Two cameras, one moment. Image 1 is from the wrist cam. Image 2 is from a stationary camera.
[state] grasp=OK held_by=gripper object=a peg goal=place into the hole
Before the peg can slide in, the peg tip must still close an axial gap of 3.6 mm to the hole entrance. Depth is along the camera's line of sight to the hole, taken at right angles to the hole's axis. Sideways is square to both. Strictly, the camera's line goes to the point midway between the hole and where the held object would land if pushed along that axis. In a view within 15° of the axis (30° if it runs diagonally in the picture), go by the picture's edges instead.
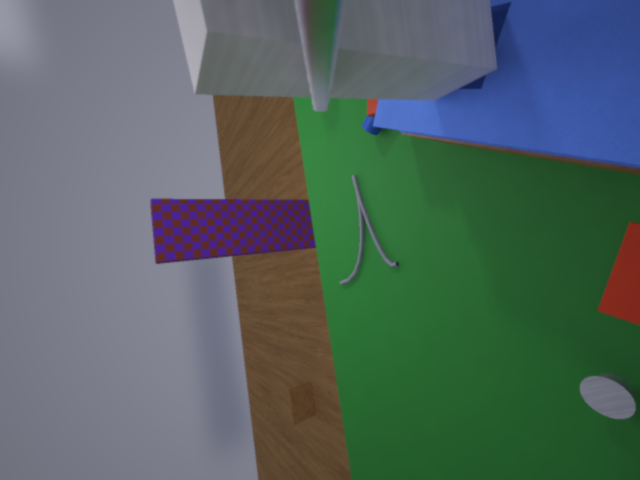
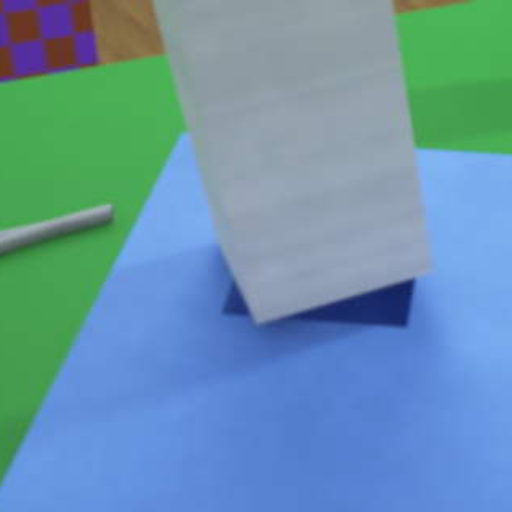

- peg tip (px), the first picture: [458, 51]
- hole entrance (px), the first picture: [462, 51]
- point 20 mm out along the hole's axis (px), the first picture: [437, 38]
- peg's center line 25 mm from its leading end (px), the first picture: [423, 45]
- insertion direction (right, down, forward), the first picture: [0.84, -0.07, 0.53]
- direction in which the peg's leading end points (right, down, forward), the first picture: [0.86, -0.22, 0.47]
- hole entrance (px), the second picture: [327, 272]
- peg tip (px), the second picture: [321, 256]
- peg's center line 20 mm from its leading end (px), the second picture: [300, 156]
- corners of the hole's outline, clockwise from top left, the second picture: [255, 222], [423, 234], [407, 327], [220, 314]
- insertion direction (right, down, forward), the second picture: [-0.04, 0.77, 0.64]
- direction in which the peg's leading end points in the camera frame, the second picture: [0.12, 0.76, 0.63]
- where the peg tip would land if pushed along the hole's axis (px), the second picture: [322, 273]
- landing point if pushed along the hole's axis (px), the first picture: [462, 53]

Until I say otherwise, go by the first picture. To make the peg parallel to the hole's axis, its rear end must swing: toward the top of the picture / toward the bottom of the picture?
up

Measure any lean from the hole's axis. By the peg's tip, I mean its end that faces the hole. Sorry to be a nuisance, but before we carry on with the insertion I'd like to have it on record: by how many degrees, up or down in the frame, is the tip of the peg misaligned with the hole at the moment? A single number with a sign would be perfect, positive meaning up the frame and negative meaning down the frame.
+8°

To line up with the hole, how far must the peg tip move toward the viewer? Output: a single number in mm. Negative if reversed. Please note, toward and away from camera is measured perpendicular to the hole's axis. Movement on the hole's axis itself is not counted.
-0.7

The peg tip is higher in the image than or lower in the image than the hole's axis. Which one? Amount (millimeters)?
0.6 mm lower

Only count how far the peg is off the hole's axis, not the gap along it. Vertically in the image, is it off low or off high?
Low

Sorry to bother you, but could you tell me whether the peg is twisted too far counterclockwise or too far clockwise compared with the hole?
Counterclockwise

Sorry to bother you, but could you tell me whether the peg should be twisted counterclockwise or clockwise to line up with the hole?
Clockwise
